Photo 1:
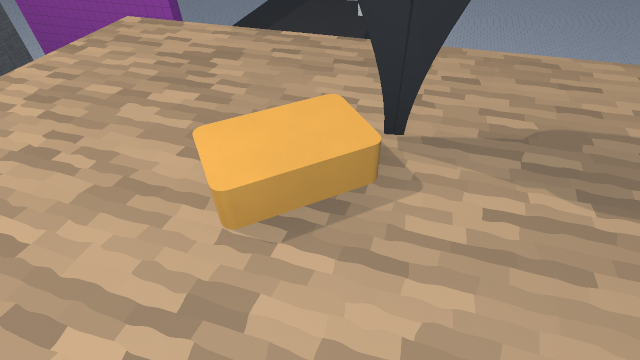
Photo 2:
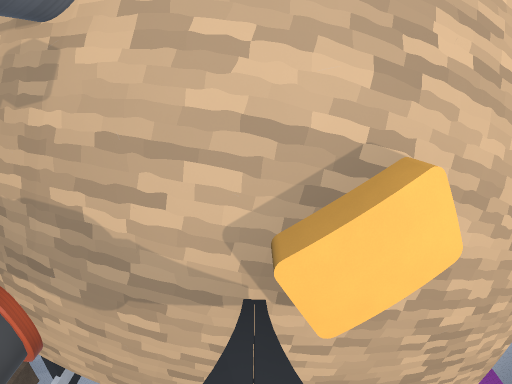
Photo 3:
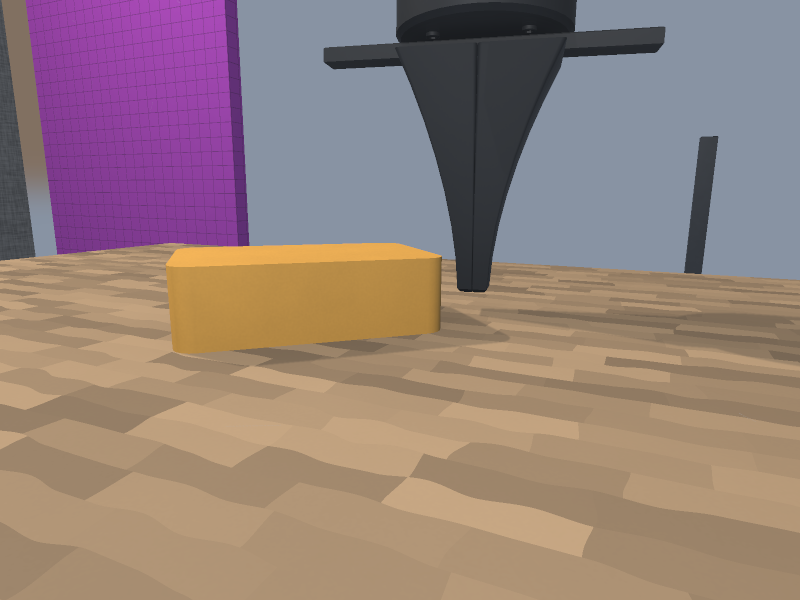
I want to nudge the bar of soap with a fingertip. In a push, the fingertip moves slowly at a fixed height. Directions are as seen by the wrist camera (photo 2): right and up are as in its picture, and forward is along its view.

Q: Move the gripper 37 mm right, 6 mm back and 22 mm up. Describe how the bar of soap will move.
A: It slides along with almost no turn.
